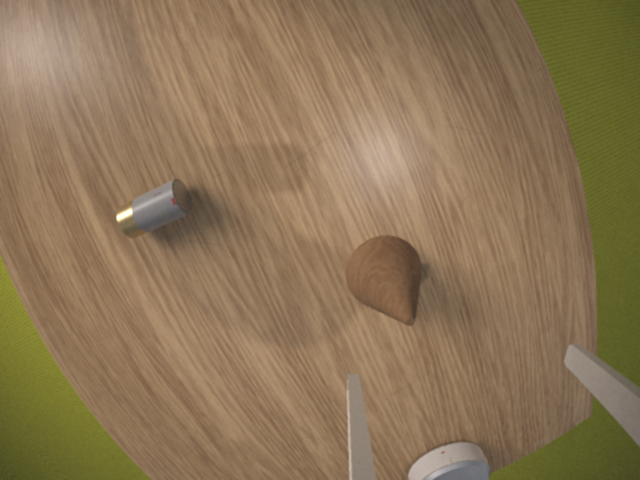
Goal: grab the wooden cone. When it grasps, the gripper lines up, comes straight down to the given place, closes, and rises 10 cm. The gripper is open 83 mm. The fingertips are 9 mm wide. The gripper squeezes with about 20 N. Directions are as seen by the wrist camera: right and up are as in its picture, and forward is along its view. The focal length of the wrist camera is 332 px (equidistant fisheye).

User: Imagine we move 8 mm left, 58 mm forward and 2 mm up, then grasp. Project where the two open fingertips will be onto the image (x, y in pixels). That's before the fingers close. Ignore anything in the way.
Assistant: (327, 329) and (484, 318)

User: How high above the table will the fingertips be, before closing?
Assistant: 79 mm

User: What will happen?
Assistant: The fingers miss it, and close on air.

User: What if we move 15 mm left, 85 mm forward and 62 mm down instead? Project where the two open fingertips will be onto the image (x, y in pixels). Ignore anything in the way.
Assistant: (316, 414) and (446, 405)

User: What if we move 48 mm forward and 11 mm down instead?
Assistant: (346, 361) and (504, 346)

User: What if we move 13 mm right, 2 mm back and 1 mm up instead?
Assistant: (400, 379) and (591, 346)

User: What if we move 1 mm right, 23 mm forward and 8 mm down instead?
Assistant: (354, 376) and (535, 354)
